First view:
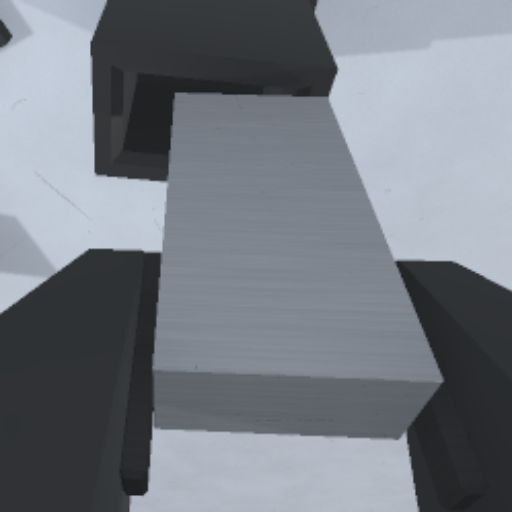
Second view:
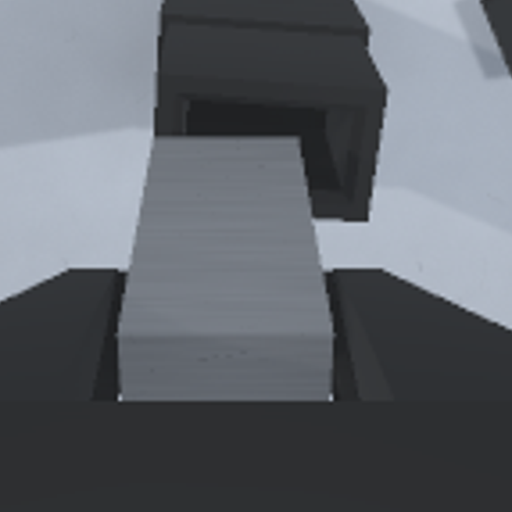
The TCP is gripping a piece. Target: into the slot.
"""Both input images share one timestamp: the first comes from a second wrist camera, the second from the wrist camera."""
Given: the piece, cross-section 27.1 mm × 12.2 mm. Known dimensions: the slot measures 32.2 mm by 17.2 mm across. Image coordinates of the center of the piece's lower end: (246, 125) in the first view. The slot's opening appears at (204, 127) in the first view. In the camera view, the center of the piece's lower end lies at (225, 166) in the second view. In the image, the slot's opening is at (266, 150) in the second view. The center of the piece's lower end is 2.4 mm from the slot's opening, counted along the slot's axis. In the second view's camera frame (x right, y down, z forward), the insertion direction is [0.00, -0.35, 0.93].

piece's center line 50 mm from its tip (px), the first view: (278, 351)
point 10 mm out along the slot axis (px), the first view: (204, 157)
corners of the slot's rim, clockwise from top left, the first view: (122, 76), (298, 94), (275, 171), (121, 156)
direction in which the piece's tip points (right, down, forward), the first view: [0.04, -0.69, 0.72]
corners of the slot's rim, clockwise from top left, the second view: (184, 103), (355, 115), (343, 196), (179, 185)
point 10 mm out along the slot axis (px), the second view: (268, 174)
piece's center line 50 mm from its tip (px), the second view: (225, 338)
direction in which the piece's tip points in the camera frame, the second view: [0.00, -0.38, 0.92]
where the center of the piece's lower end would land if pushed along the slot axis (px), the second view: (225, 161)
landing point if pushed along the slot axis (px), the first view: (246, 118)
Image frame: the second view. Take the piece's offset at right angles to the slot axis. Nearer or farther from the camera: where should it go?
nearer
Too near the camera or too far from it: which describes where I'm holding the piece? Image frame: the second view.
Too far from it.
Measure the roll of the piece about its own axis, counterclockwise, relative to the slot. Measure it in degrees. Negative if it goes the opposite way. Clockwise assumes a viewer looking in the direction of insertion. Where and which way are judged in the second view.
4.4
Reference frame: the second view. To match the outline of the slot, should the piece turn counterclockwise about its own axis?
no
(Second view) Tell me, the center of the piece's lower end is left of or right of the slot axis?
left
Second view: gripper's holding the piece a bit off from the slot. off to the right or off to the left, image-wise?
to the left
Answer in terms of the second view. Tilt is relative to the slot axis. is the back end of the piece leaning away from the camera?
yes
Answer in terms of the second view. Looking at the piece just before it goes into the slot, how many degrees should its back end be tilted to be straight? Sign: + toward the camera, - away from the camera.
+1.7°
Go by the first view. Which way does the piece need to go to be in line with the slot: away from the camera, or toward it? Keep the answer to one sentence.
It needs to go away from the camera.
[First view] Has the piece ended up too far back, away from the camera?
No
